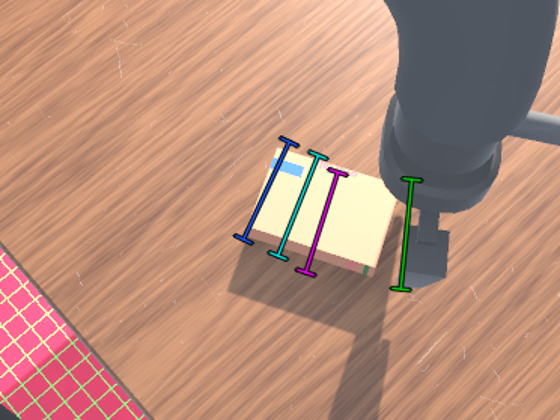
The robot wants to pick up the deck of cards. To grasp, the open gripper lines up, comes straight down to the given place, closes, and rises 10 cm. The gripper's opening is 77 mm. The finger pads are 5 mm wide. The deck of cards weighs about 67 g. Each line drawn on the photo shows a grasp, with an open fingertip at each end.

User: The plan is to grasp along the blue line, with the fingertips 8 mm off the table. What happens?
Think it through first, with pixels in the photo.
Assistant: Open fingertips: (243, 239) and (289, 141)
Way in: clear.
The fingers overlap it by 8 mm from their tips.
Width at the pads: 59 mm
Once gripped, the pads press on it head-on.
Weight: about 67 g
Center of mass: (324, 211), 41 mm horizontally from the middle of where it's gripped
The pads can hold that.
Answer: It's held firmly, and lifts cleanly.
